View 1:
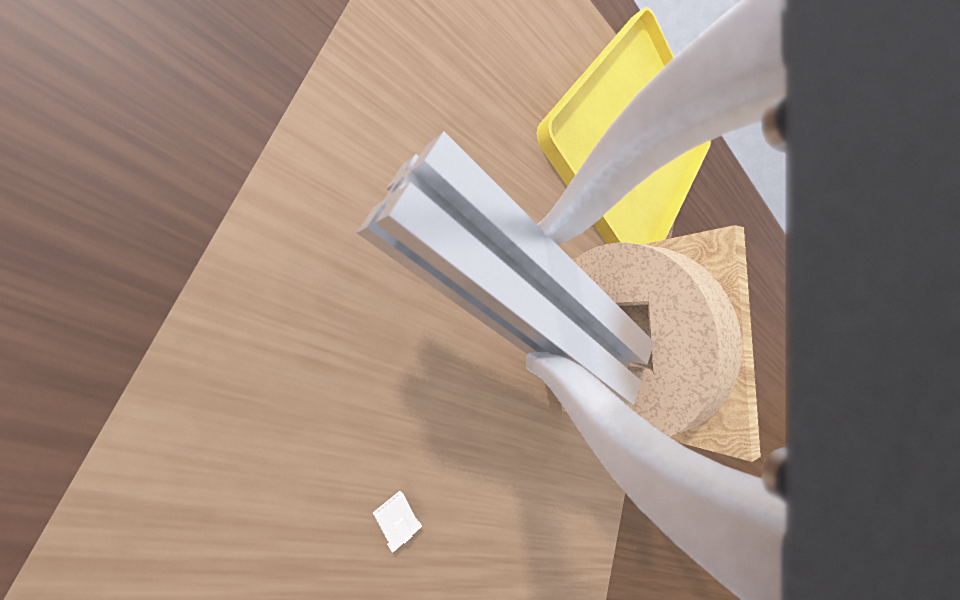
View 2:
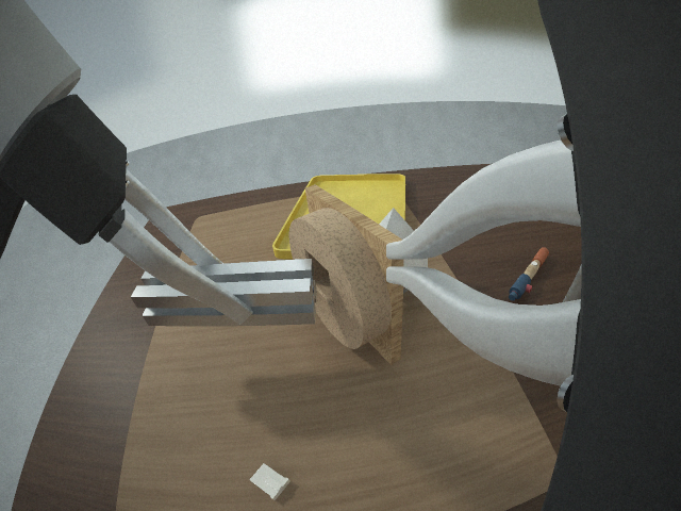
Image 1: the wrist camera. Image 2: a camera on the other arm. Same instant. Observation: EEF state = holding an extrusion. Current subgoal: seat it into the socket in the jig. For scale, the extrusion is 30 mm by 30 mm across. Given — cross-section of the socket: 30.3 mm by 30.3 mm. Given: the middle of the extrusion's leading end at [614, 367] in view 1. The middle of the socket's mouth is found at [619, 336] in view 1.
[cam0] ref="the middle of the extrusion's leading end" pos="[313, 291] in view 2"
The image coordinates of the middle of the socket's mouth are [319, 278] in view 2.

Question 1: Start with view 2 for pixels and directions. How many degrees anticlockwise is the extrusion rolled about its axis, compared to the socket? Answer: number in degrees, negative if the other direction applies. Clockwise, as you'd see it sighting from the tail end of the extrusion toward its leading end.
-4
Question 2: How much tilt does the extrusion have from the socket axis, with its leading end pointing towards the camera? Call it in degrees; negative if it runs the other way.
23
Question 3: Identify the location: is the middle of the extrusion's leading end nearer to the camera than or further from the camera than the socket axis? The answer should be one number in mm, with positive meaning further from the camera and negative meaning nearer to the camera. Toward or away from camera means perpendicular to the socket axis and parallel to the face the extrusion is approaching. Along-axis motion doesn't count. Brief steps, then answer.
View 2: leading end at [313, 291], socket at [319, 278]
View 1: leading end at [614, 367], socket at [619, 336]
Let g be the gap along the axis, d the offset away from view 2's camera, and s the offset downward in view 2
s ≈ 6.1 mm
In view 2 it looks 6.8 mm out along the axis: 0.95 g + 0.3 d = 6.8
In view 1 it looks 14.3 mm across the axis (down is positive): -0.8 d + 0.6 s = 14.3
Solving: g = 11.4 mm, d = -13.3 mm
So: -13.3
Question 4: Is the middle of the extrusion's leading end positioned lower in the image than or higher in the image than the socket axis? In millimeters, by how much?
6.1 mm lower
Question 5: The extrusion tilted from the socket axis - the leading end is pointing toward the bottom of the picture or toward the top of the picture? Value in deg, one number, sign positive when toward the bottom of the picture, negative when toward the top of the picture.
23
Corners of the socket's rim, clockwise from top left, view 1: [593, 307], [646, 304], [649, 369], [595, 364]
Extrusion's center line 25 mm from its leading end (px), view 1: [584, 342]
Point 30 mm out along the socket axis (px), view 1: [578, 339]
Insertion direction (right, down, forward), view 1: [0.83, 0.00, 0.56]
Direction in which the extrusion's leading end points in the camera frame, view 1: [0.70, 0.53, 0.48]
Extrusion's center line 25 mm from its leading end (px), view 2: [275, 292]
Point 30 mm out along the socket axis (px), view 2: [280, 296]
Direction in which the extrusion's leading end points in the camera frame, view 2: [1.00, -0.06, -0.02]
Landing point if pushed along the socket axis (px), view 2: [328, 283]
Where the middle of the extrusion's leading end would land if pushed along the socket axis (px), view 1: [628, 364]
